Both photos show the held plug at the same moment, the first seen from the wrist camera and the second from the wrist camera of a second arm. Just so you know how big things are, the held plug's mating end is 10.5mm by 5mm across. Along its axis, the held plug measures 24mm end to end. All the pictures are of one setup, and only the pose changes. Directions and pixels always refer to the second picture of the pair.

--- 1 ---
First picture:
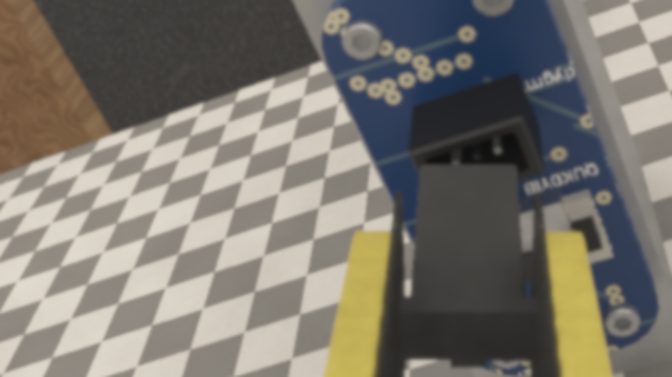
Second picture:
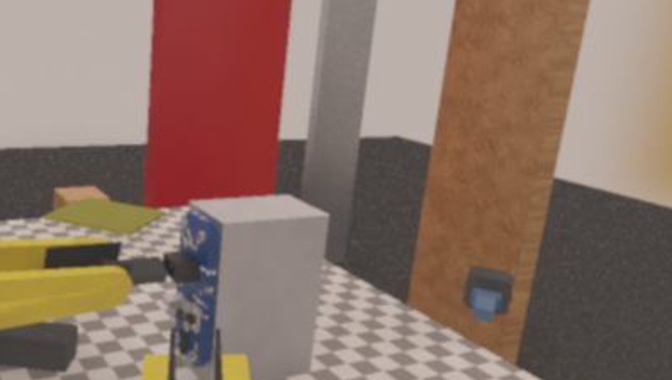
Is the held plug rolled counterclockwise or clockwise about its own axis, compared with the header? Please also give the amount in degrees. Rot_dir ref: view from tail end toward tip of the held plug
21° clockwise

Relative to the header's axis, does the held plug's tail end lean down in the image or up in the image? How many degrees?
0°

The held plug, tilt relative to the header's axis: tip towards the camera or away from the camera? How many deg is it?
0°

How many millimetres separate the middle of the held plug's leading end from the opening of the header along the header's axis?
2 mm

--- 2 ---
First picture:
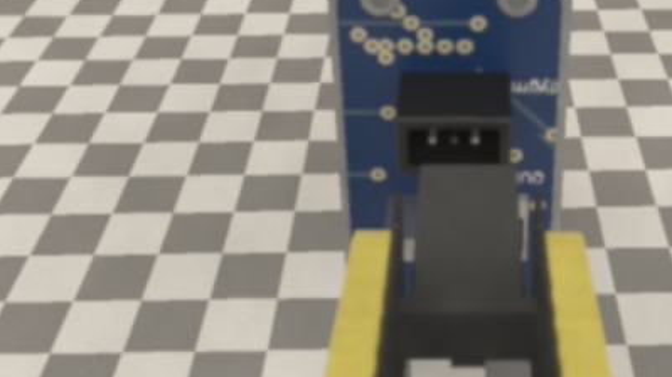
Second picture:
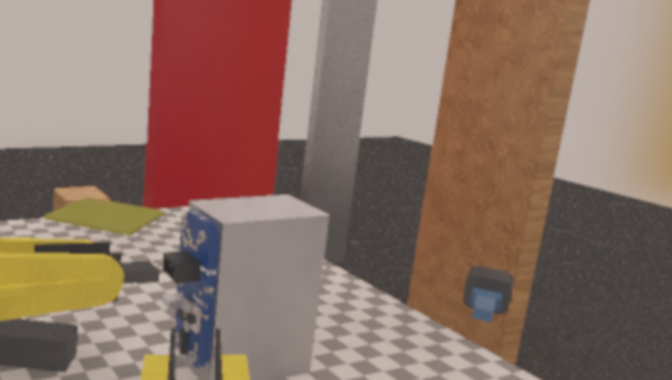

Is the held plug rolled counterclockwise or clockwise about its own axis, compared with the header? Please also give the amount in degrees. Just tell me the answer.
0°

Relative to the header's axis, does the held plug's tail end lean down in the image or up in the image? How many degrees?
3° up

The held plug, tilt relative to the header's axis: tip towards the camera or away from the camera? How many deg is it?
1° away

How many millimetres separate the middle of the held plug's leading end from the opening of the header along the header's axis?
7 mm
